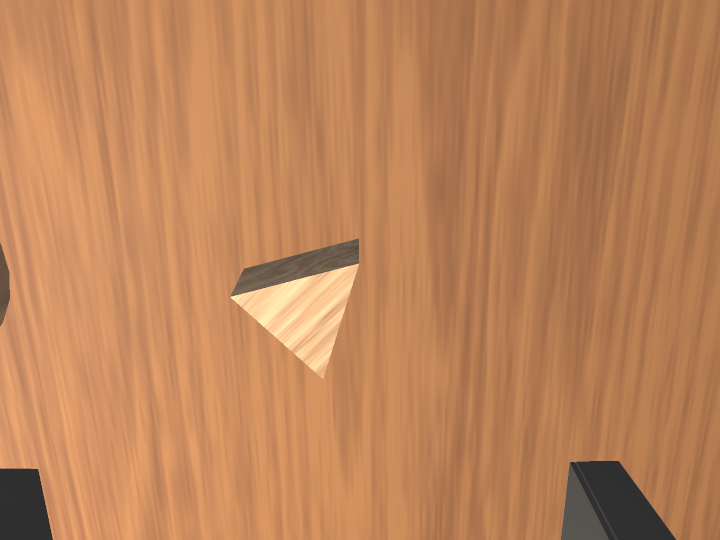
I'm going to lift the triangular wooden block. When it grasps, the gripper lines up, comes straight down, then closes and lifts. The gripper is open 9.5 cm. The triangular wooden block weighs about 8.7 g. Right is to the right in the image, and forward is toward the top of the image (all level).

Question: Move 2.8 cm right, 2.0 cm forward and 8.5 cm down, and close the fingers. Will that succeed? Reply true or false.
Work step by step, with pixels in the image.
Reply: Open fingertips: (259, 266) and (578, 262)
Their height above the table: 1.2 cm
Way in: a finger hits the triangular wooden block at (253, 316).
Answer: false
